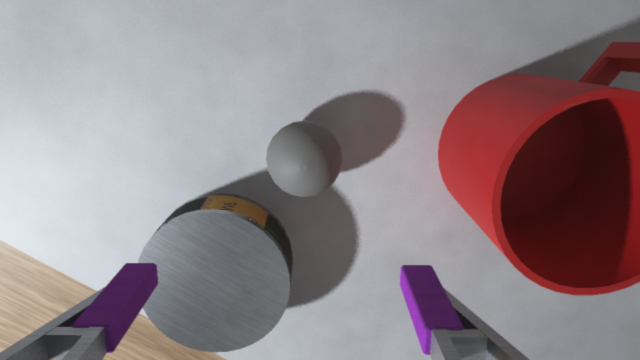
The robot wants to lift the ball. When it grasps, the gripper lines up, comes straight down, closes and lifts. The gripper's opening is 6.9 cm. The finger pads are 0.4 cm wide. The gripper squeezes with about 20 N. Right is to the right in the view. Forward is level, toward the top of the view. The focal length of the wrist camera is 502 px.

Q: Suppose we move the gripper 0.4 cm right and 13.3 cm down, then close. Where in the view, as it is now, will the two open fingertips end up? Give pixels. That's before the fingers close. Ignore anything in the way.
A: (240, 164) and (367, 166)

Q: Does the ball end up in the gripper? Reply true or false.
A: true

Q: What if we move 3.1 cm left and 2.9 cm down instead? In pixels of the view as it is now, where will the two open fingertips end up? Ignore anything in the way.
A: (94, 236) and (297, 237)
